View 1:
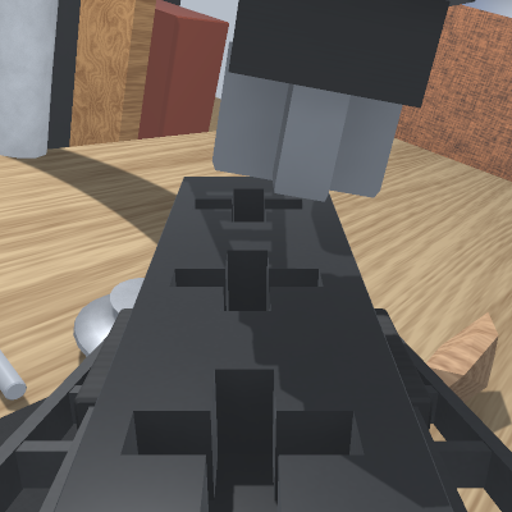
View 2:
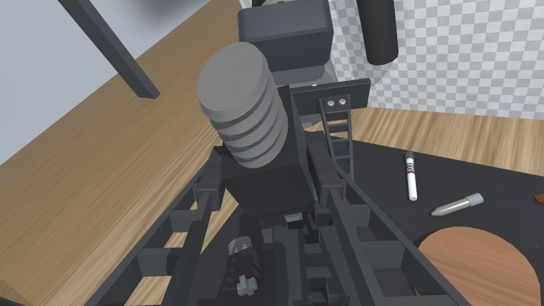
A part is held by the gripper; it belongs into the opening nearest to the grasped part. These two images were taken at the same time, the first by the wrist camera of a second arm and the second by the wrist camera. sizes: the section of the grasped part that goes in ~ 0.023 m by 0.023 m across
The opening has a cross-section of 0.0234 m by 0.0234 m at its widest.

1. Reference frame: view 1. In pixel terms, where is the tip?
(293, 179)
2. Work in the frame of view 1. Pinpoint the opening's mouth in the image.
(246, 277)
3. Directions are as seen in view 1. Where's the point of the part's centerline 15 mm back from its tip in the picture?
(316, 64)
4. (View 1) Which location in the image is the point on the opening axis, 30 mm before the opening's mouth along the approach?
(245, 71)
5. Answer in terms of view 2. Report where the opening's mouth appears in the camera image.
(310, 221)
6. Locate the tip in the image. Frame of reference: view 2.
(293, 198)
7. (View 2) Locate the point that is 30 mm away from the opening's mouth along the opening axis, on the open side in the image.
(307, 184)
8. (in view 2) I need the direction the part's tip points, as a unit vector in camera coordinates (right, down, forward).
[0.30, 0.60, 0.74]
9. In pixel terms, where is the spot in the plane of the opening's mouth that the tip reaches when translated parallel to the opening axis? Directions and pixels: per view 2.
(295, 217)
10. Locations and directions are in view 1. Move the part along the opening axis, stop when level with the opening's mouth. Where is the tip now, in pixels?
(290, 285)
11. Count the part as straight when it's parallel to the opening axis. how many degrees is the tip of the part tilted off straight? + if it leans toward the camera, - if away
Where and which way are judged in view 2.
-4°
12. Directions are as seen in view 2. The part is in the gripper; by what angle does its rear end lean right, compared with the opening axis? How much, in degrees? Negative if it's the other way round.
-10
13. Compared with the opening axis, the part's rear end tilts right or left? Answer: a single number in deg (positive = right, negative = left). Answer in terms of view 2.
-10
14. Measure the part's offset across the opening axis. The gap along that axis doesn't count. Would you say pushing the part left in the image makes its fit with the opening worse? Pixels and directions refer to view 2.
Yes
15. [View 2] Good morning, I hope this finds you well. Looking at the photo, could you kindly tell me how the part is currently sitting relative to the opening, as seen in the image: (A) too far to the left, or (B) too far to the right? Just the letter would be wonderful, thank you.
A
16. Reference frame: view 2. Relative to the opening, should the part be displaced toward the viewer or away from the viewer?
Toward the viewer
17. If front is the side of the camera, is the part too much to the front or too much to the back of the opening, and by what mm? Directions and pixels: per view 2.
Too much to the back, 3 mm.
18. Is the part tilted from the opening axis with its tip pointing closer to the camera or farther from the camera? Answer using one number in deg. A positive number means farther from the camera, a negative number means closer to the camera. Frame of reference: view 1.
-4
